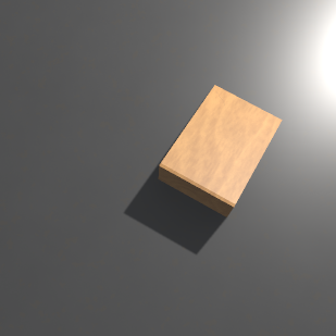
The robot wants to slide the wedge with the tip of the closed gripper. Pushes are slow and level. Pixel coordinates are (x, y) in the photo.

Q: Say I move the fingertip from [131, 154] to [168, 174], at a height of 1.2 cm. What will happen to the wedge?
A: It slides, and turns counterclockwise by about 25° (seen from above).
